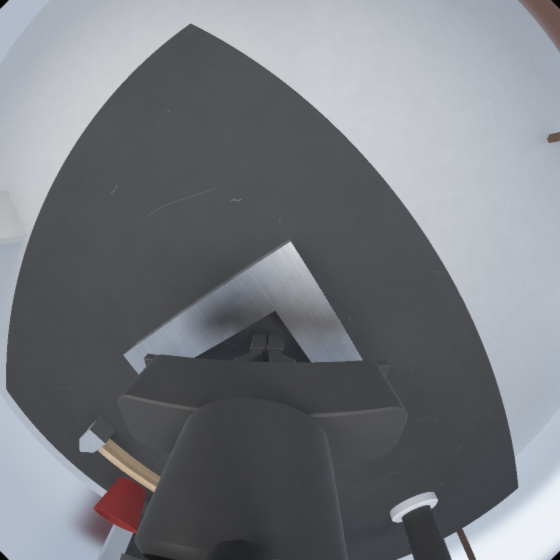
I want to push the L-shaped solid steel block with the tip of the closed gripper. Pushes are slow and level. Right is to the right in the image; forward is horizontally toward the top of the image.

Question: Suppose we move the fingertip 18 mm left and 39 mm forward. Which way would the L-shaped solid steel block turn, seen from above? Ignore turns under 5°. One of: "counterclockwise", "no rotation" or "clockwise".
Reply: no rotation
